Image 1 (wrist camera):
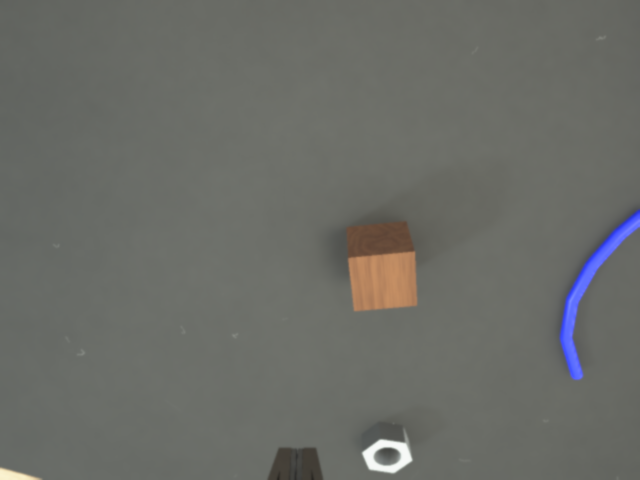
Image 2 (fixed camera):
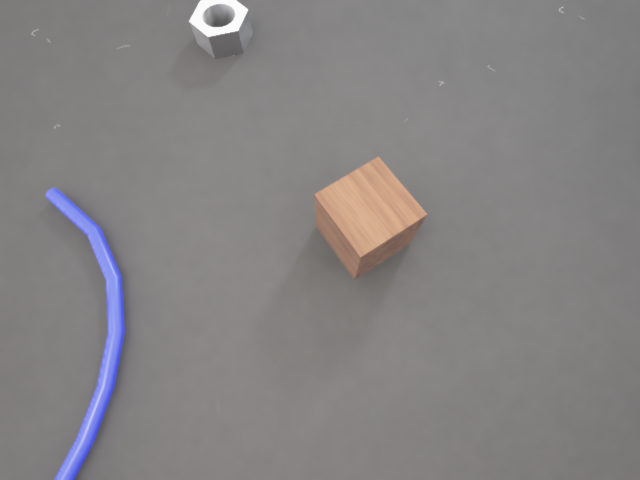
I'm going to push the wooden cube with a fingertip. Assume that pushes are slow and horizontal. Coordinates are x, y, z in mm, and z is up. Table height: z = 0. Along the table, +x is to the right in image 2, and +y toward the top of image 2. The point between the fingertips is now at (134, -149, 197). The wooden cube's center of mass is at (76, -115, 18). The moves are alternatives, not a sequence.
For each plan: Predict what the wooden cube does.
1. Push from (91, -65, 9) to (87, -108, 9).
It slides, and turns clockwise by about 5° (seen from above).
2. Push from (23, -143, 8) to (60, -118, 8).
It slides, and turns clockwise by about 5° (seen from above).
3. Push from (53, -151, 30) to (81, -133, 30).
It slides, and turns counterclockwise by about 30° (seen from above).
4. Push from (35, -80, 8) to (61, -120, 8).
It slides, and turns counterclockwise by about 20° (seen from above).
